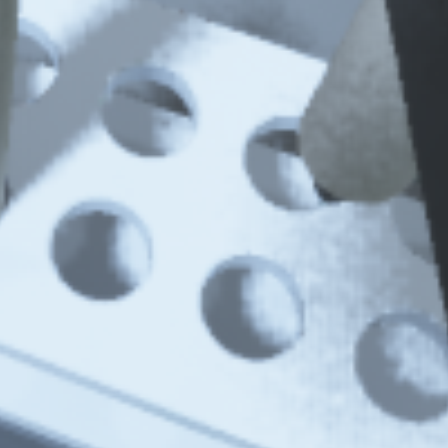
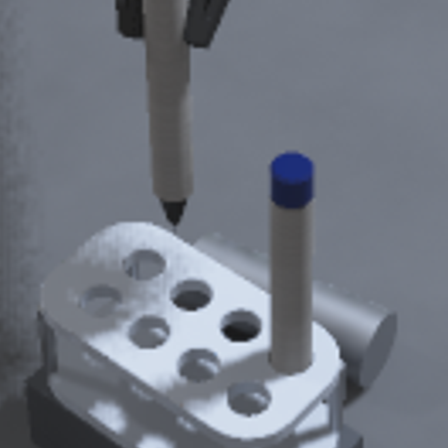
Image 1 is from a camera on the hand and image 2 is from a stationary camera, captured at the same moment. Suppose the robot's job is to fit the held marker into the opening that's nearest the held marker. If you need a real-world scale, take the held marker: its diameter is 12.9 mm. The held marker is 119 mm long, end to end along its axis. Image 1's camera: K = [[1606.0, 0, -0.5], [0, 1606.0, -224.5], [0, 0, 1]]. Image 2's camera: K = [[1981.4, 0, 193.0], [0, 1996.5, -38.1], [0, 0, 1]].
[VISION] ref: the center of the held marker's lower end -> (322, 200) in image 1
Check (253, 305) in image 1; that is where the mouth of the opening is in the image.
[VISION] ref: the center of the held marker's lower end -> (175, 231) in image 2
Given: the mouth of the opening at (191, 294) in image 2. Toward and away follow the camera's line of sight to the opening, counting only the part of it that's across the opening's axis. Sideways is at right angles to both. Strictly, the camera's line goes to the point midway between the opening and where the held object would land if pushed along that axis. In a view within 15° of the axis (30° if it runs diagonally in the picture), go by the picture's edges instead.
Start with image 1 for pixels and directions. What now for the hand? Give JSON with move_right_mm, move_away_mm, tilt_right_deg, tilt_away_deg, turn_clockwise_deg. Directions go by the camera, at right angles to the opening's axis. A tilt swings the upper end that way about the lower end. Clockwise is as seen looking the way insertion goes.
{"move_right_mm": -0.9, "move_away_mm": -4.7, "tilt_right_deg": -1, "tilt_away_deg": 1, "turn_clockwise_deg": 0}
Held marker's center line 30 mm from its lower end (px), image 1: (383, 104)
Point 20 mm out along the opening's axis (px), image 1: (279, 258)
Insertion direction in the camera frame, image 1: [-0.03, 0.55, 0.83]
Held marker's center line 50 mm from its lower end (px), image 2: (169, 111)
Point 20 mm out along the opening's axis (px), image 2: (189, 250)
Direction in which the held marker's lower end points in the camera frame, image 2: [0.03, 0.80, 0.60]
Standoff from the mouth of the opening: 31.0 mm
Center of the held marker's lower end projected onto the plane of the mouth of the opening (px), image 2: (178, 298)
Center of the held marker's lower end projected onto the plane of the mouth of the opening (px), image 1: (276, 279)
